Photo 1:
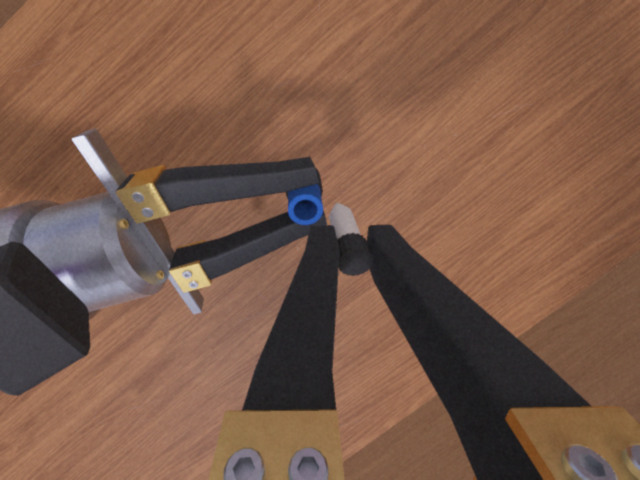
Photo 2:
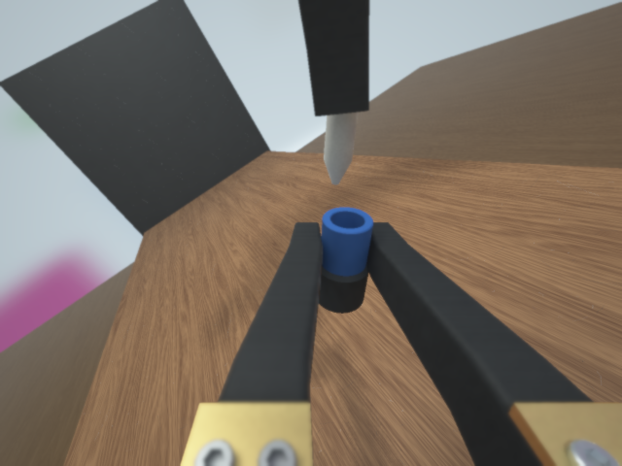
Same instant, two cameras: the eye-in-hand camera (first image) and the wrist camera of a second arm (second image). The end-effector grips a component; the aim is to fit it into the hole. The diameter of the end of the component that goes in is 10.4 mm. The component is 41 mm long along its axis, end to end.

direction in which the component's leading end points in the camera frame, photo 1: [-0.07, -0.60, 0.80]
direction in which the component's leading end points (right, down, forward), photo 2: [-0.02, 0.85, 0.53]
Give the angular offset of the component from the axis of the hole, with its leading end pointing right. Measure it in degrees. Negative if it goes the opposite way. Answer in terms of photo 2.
-1
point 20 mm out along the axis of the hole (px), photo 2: (354, 163)
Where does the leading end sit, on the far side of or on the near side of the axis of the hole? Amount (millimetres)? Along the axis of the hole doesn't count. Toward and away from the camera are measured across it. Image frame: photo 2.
15 mm to the far side
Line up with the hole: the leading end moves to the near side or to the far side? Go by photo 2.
near side
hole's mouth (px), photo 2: (347, 218)
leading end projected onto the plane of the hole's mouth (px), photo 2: (334, 198)
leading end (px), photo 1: (337, 205)
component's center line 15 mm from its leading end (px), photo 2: (339, 144)
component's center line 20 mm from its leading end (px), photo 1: (345, 229)
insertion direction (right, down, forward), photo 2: [0.00, 0.83, 0.56]
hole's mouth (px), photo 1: (305, 210)
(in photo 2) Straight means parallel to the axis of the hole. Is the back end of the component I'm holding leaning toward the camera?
No.
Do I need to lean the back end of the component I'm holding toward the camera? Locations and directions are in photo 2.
Yes.
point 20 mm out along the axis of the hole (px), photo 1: (307, 233)
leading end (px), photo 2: (335, 183)
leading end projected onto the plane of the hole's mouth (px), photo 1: (335, 198)
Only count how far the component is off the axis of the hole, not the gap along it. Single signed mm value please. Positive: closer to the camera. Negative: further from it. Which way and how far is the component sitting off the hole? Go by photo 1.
4
